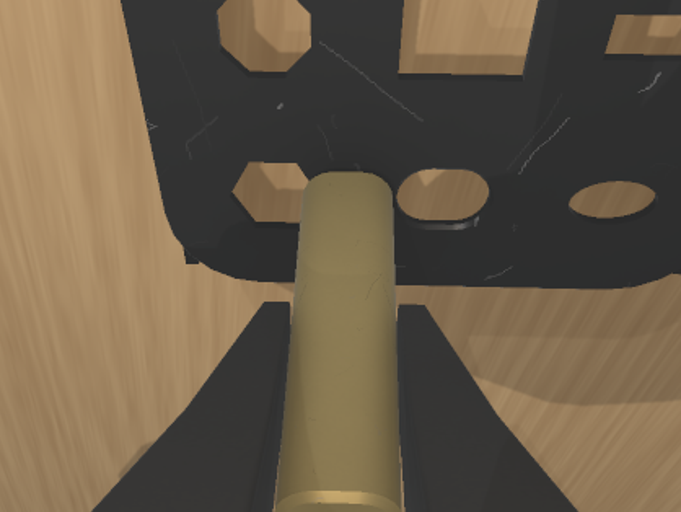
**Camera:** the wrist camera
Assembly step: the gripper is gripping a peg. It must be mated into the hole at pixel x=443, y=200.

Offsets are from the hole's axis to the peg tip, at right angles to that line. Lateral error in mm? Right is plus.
-19.5 mm
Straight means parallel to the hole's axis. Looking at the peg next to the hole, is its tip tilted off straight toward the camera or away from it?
Its tip is tilted off away from the camera.
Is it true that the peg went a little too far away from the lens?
No
